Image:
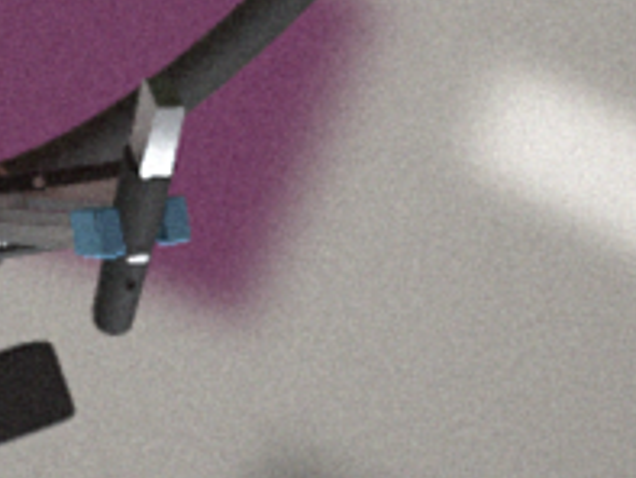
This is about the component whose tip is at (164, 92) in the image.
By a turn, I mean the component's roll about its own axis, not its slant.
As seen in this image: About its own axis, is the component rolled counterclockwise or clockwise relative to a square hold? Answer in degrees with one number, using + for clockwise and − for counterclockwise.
13.0
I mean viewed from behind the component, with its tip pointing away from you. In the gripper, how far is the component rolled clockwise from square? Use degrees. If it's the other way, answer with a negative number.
-13.0
